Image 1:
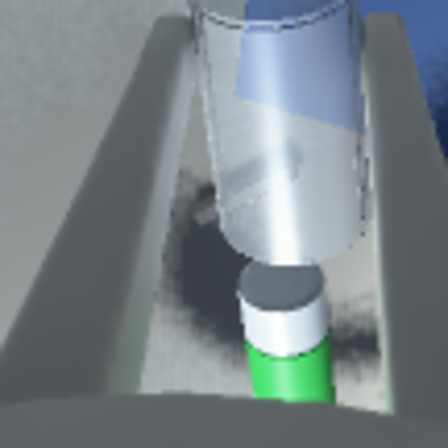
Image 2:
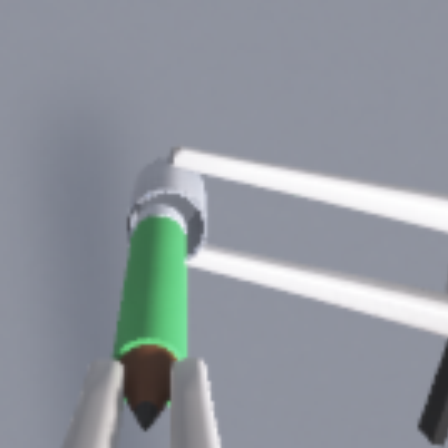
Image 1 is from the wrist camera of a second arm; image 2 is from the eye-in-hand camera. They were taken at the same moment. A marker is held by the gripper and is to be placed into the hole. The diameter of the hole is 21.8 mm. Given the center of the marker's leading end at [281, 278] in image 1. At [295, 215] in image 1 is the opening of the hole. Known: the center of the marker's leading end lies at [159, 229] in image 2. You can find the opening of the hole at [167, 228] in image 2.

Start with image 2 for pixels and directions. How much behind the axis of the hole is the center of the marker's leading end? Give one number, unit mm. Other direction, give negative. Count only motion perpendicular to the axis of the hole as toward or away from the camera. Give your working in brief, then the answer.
Image 2: leading end at [159, 229], hole at [167, 228]
Image 1: leading end at [281, 278], hole at [295, 215]
Let g be the gap along the axis, d the offset away from image 2's camera, and s the offset to the right in image 2
s ≈ -2.2 mm
In image 2 it looks 0.2 mm out along the axis: 0.27 g + 0.96 d + 0.01 s = 0.2
In image 1 it looks 10.3 mm out along the axis: 0.75 g + 0.18 d + 0.63 s = 10.3
Solving: g = 16.6 mm, d = -4.5 mm
Answer: -4.5
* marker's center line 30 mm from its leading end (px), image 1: [295, 393]
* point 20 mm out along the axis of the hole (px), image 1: [305, 303]
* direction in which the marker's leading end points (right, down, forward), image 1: [-0.05, -0.88, -0.48]
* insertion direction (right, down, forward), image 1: [-0.05, -0.88, -0.48]
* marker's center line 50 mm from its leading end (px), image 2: [155, 285]
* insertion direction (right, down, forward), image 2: [-0.02, -0.33, 0.94]
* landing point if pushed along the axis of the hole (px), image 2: [160, 214]
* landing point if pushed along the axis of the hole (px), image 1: [272, 204]
